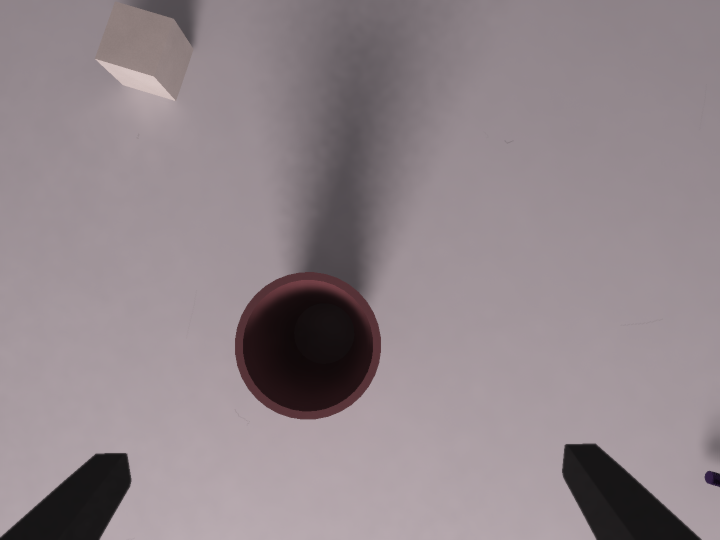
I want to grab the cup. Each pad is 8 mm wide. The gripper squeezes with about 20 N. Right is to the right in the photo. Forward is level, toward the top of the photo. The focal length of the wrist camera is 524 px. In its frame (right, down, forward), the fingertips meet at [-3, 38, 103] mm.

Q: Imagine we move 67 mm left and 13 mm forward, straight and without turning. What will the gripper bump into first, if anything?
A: Nothing

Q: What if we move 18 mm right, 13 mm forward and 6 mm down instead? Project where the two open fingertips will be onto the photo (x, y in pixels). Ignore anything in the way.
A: [227, 396] and [635, 388]

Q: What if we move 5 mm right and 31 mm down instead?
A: [204, 429] and [537, 422]

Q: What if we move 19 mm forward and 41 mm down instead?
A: [196, 350] and [504, 344]
